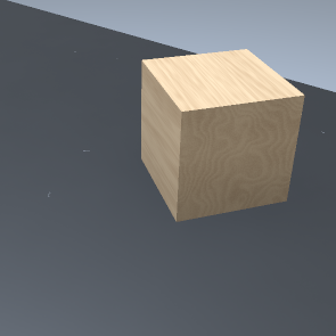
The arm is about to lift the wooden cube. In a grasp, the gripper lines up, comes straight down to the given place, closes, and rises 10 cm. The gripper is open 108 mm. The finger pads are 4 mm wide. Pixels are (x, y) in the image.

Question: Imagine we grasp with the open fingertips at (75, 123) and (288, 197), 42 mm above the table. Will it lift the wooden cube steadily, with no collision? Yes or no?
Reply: No
